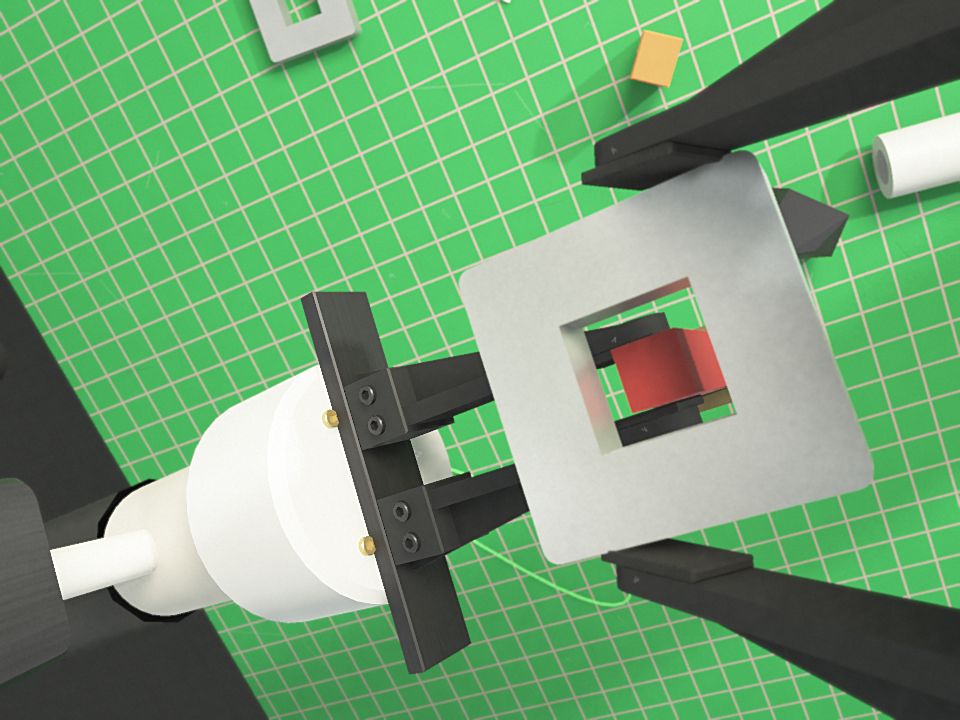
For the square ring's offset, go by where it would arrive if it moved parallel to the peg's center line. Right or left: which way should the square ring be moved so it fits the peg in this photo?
left
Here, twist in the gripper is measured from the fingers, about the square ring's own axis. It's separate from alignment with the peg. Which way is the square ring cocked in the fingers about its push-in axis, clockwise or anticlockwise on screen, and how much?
anticlockwise, 16°
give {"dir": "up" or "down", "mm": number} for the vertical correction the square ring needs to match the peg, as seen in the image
{"dir": "down", "mm": 0.8}
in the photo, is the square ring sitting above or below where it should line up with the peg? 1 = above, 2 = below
1
